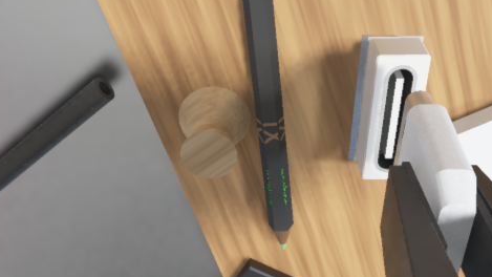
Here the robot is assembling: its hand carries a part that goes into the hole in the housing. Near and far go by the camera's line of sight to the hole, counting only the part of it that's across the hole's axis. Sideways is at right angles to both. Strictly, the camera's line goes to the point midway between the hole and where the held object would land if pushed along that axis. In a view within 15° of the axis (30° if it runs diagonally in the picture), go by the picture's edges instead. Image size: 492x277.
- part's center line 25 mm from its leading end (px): [432, 210]
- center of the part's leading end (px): [409, 144]
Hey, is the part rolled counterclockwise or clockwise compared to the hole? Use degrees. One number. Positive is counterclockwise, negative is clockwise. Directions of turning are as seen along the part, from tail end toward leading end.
-1
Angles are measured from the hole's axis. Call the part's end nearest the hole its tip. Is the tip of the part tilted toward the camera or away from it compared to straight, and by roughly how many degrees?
Toward the camera, 2°
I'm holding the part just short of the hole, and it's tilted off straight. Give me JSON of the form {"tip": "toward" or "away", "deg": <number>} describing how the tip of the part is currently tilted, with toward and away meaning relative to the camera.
{"tip": "toward", "deg": 2}
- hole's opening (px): [394, 121]
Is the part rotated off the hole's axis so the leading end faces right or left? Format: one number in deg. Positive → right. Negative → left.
2
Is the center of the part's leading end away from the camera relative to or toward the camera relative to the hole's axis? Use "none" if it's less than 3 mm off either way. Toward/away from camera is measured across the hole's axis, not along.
toward
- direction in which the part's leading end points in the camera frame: [0.02, -0.59, 0.81]
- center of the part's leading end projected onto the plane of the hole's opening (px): [393, 106]
